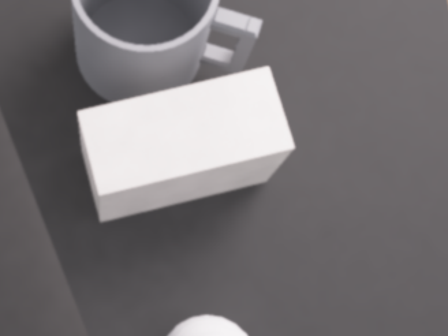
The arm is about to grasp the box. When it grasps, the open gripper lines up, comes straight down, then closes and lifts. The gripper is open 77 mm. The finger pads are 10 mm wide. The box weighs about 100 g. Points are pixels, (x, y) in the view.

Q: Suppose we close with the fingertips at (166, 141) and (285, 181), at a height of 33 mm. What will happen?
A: A finger hits the box on the way in.
